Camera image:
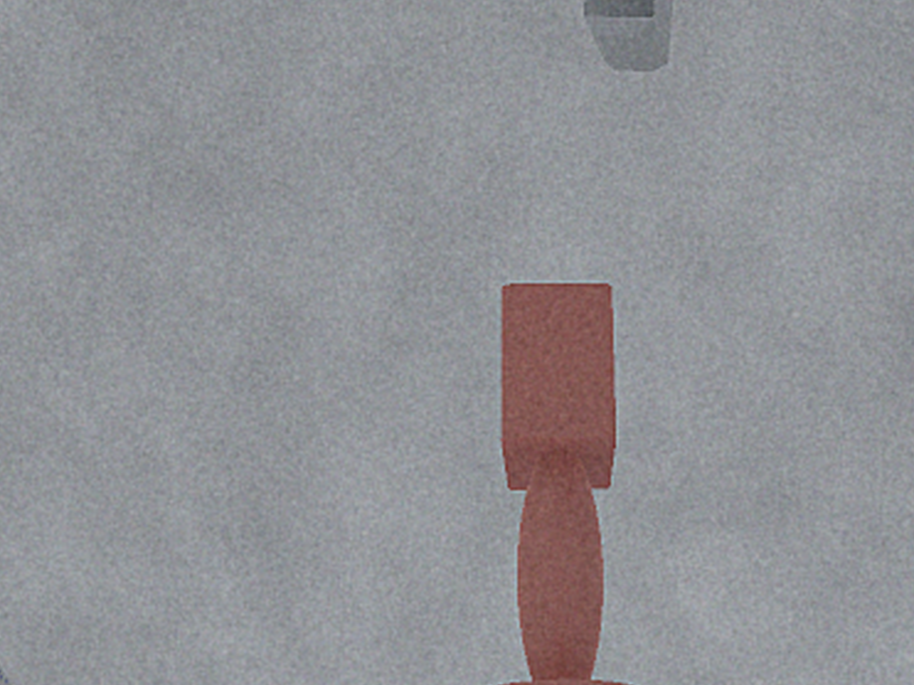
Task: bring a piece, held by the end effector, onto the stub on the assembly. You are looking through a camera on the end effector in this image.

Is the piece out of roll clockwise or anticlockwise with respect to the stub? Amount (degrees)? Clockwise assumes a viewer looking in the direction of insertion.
Clockwise, 10°
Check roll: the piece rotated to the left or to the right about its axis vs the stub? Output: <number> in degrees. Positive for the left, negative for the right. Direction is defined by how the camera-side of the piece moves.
-10
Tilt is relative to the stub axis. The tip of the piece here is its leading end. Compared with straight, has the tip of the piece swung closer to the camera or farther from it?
farther
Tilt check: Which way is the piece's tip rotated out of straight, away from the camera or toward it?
The tip is rotated 20° away from the camera.
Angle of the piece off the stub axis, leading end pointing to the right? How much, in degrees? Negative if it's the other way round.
-5
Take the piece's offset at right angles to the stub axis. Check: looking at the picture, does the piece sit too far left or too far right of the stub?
Too far left
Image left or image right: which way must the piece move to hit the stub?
Image right
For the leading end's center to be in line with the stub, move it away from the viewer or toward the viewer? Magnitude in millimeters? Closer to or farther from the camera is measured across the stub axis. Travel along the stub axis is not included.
Toward, 16.1 mm
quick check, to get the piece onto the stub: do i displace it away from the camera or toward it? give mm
toward the camera, 16.1 mm
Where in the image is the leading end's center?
[557, 319]
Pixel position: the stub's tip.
[626, 54]
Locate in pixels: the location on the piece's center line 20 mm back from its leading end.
[558, 456]
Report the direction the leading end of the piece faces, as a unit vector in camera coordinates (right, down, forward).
[-0.01, -0.95, 0.30]
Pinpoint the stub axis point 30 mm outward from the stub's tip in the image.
[606, 297]
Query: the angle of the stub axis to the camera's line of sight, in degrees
72°
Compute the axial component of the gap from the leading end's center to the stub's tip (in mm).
31.9 mm
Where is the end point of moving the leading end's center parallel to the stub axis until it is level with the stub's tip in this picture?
[576, 87]
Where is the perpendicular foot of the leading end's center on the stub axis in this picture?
[605, 312]
